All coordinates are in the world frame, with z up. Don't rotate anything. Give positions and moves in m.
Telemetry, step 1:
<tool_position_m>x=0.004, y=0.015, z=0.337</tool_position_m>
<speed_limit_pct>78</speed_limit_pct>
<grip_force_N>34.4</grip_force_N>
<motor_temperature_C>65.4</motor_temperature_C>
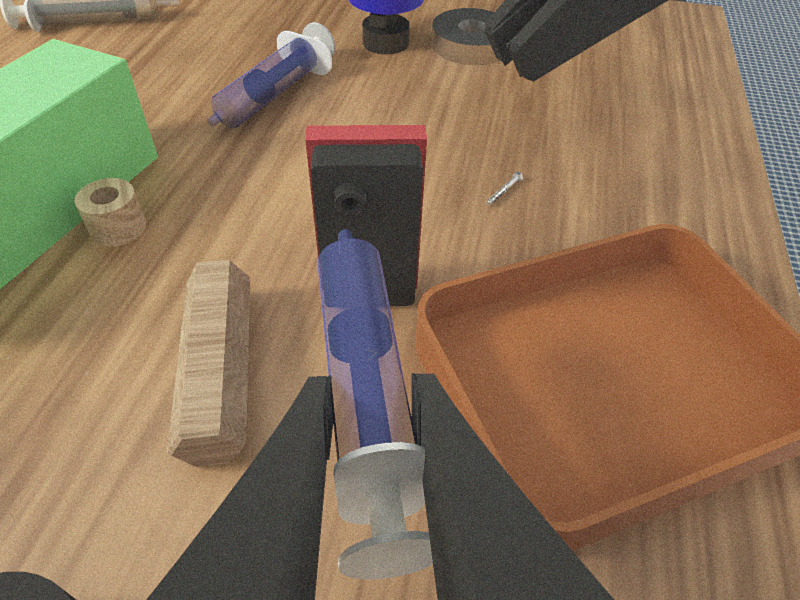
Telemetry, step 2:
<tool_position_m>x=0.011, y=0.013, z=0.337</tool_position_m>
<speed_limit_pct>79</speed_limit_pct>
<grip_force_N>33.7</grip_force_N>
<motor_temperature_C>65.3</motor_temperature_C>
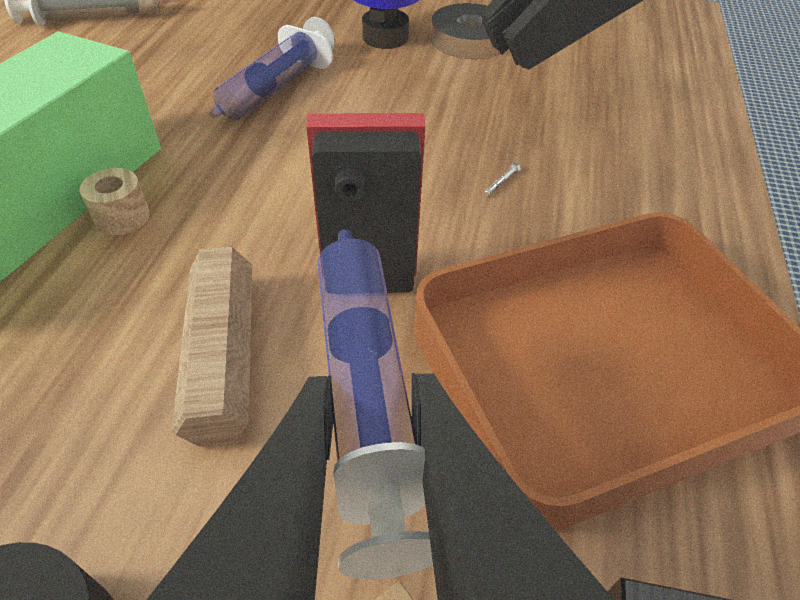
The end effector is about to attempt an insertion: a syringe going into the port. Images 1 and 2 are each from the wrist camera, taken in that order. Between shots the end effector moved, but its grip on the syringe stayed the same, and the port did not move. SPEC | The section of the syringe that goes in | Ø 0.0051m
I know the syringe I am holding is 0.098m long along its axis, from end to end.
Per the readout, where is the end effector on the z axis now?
0.337 m
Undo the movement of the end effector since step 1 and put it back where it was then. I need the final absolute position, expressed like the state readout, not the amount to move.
x=0.004, y=0.015, z=0.337
